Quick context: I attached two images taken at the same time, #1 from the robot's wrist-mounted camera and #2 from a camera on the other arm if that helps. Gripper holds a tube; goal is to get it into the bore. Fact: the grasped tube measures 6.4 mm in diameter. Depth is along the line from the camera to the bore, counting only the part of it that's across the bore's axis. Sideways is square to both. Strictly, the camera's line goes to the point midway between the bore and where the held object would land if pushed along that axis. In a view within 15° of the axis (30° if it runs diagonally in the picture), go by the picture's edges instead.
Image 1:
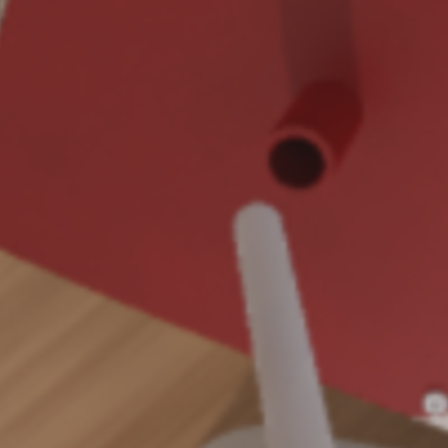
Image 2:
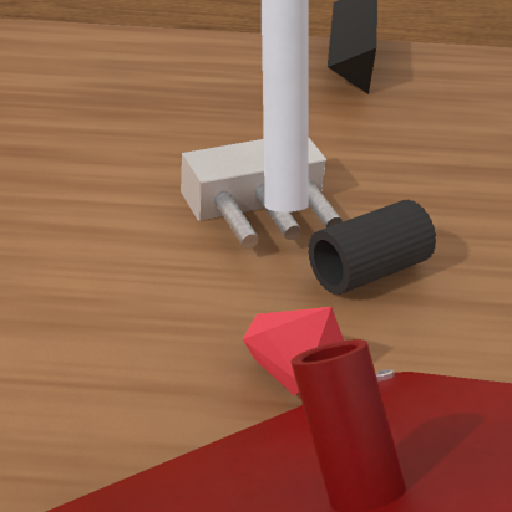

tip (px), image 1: (257, 225)
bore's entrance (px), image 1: (295, 163)
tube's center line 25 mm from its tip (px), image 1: (272, 303)
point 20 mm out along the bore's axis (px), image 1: (263, 213)
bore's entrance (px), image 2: (328, 351)
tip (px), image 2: (286, 205)
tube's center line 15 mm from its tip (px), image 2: (285, 104)
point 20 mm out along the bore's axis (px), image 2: (294, 225)
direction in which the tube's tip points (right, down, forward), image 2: [0.05, 0.93, 0.37]
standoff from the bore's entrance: 23.1 mm
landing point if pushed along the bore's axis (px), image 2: (326, 352)
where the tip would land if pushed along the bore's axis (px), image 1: (295, 166)
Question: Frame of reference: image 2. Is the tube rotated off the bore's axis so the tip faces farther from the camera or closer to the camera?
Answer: farther
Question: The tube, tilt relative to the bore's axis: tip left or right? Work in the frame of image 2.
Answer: left
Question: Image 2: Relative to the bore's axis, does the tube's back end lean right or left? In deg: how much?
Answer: 14° right
